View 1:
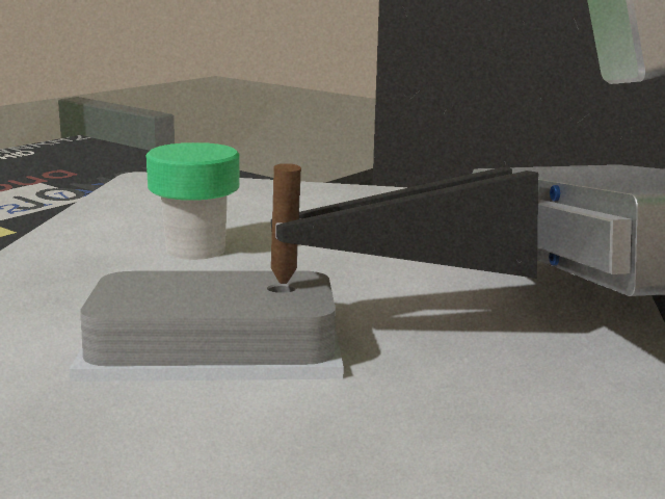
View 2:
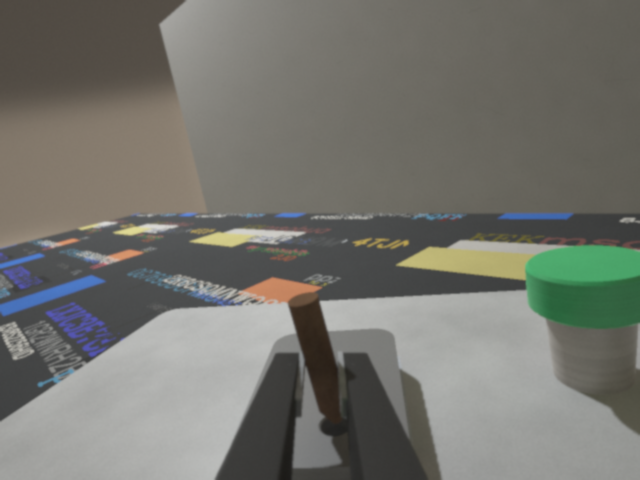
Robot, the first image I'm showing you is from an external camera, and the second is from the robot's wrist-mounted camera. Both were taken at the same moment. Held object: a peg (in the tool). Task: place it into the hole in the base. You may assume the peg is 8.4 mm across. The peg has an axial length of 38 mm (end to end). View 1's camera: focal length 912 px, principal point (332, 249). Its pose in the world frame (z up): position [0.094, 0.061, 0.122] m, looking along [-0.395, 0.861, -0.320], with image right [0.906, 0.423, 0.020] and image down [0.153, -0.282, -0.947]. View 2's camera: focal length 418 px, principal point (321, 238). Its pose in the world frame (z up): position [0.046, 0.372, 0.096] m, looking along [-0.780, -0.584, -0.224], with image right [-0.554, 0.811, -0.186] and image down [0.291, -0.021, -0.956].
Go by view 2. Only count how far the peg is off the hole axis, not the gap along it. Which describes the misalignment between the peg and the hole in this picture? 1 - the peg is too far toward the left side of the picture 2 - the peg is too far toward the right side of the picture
2
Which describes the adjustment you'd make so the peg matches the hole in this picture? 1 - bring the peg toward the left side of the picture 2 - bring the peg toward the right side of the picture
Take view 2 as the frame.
1
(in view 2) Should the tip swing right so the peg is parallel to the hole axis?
No
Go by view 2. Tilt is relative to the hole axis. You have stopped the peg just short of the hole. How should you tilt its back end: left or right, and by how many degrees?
Right, 7°
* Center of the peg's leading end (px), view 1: (283, 282)
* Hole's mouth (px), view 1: (281, 288)
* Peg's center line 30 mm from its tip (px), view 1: (286, 193)
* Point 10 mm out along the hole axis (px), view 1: (282, 258)
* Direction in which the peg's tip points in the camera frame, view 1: [-0.05, 0.93, 0.37]
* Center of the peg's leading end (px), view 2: (336, 420)
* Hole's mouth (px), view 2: (335, 424)
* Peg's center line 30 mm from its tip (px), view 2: (310, 327)
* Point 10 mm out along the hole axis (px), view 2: (331, 394)
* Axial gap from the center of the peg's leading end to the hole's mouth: 1.8 mm
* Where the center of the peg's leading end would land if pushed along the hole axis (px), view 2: (337, 425)
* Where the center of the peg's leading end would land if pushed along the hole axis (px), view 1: (283, 287)
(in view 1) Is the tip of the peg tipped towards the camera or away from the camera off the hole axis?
Away
